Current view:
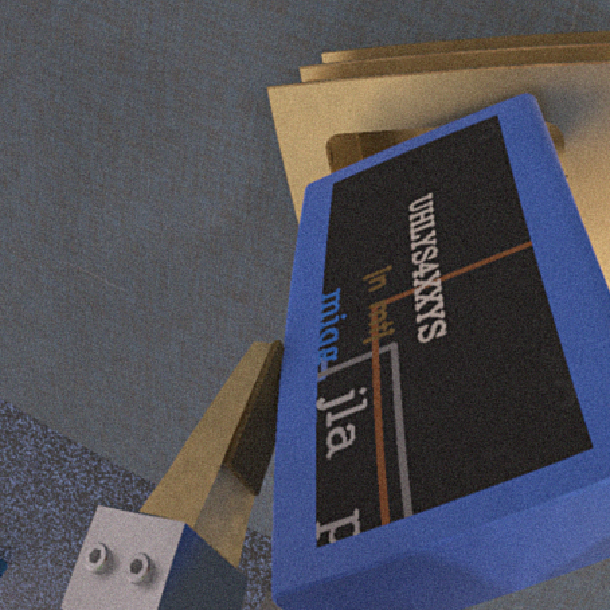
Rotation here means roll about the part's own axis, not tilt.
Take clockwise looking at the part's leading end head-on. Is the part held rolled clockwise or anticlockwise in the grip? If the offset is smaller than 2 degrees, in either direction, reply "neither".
Clockwise

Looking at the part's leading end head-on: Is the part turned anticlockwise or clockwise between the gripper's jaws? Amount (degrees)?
Clockwise, 11 degrees

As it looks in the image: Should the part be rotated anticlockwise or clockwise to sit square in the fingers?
Clockwise

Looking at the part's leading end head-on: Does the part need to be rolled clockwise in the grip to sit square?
No
